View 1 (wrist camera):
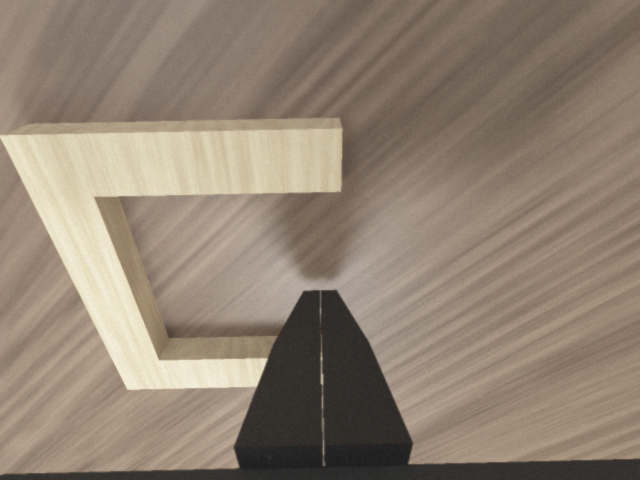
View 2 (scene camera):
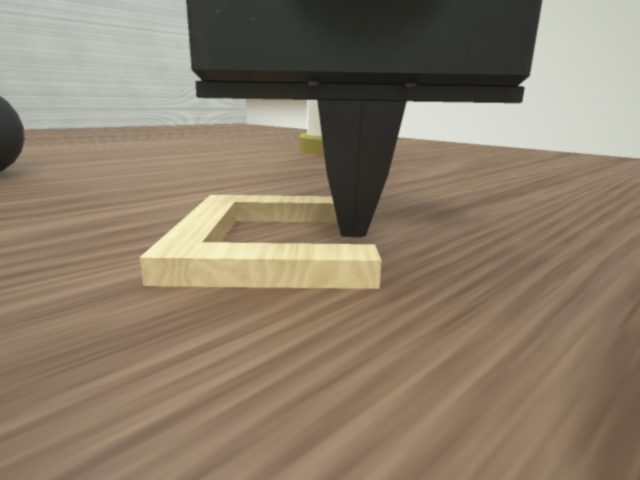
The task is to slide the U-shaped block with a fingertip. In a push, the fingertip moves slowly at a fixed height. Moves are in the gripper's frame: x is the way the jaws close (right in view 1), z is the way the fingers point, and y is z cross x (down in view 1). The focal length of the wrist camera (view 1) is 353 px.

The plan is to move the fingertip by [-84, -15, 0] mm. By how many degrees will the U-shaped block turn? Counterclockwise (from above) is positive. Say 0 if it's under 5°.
0

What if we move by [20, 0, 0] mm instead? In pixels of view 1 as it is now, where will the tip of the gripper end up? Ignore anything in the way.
[383, 293]
